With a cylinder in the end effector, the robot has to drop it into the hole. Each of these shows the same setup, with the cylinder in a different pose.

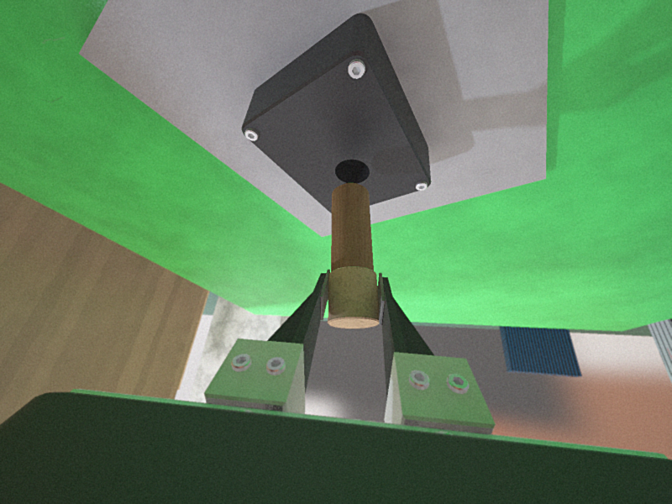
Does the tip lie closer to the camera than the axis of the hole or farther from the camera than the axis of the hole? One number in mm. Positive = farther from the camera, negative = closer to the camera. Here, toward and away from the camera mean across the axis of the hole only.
-4.9

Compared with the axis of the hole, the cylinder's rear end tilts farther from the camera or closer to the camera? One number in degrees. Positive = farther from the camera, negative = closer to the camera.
0

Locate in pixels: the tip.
[350, 192]

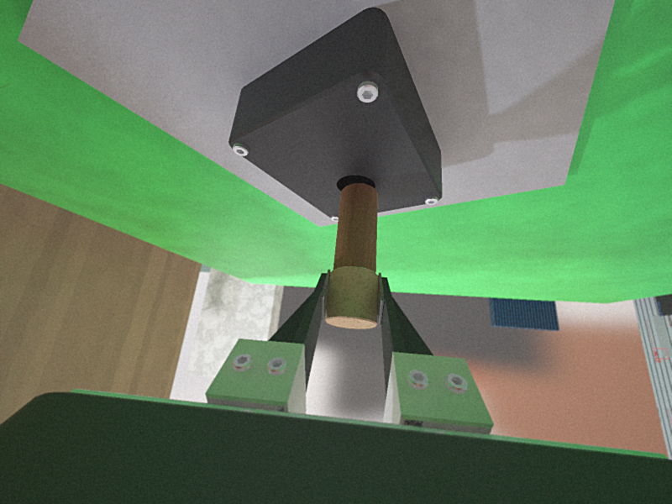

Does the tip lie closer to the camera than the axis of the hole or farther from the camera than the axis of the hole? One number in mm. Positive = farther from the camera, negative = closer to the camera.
+4.1

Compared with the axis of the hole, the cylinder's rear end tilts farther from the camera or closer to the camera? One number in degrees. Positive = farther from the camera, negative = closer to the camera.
-9

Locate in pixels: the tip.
[359, 192]

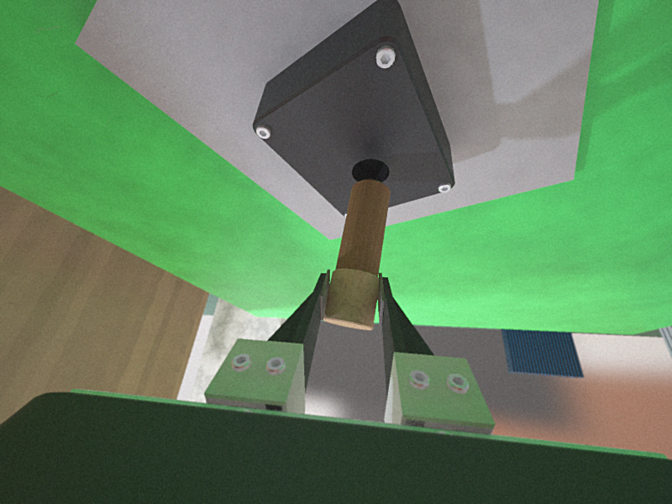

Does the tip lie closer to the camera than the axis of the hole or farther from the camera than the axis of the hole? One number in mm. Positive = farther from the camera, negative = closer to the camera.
-1.8

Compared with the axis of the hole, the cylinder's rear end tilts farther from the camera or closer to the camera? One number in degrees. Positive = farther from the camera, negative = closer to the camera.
+6

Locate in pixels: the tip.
[371, 188]

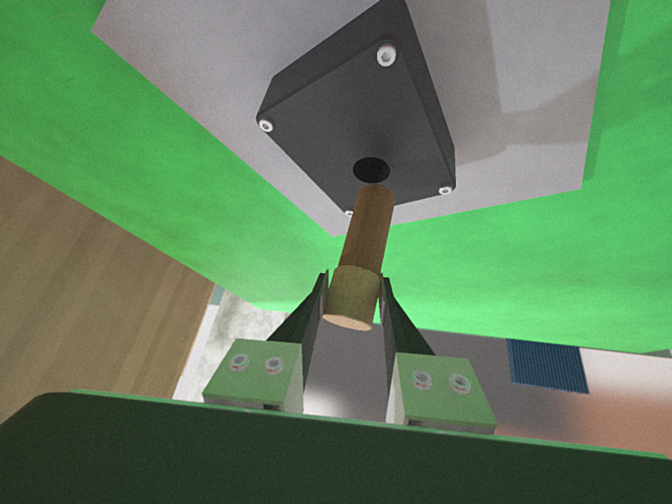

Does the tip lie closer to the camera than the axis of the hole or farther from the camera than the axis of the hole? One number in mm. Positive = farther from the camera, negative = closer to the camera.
+2.8

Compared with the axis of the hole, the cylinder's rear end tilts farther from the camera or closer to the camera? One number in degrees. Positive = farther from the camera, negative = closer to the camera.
0

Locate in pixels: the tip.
[377, 194]

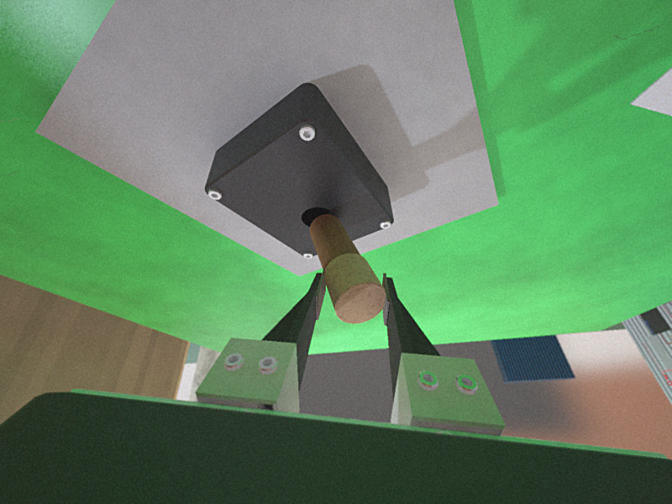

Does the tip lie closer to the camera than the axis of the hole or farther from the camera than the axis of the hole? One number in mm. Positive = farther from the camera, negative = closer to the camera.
+4.1

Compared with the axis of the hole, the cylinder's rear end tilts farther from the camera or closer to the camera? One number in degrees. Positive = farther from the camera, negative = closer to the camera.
-26

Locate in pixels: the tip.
[325, 227]

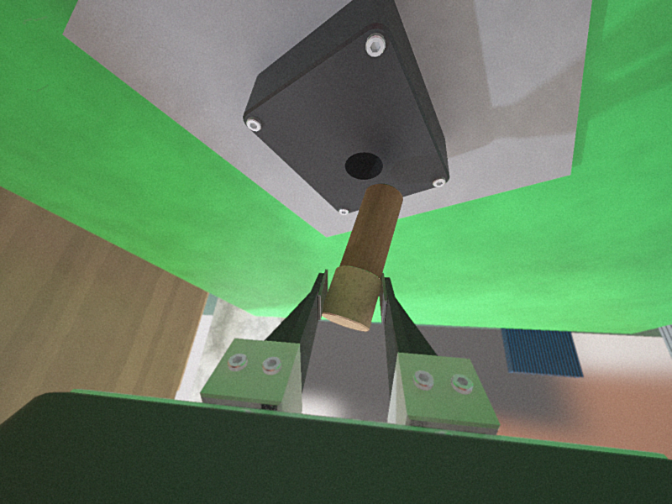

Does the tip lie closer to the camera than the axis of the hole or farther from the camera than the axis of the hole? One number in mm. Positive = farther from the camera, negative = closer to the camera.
+4.6

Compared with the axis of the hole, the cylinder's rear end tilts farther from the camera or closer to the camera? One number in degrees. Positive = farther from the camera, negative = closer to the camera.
+2

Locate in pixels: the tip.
[385, 193]

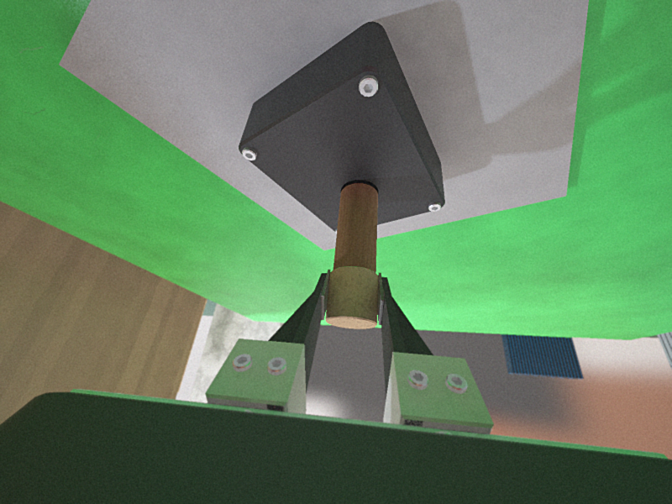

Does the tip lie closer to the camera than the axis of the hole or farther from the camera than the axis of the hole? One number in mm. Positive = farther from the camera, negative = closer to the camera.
0.0

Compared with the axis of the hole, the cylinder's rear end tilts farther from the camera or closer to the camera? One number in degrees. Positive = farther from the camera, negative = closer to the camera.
0

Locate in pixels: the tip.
[359, 192]

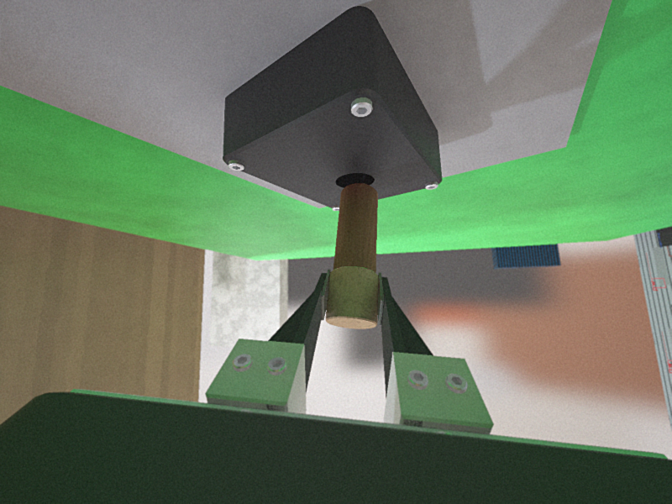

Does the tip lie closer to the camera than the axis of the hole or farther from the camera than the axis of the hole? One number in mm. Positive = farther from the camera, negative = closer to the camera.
+5.1

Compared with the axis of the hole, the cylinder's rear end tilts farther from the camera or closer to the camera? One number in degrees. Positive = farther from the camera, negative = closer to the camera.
-18

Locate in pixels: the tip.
[359, 192]
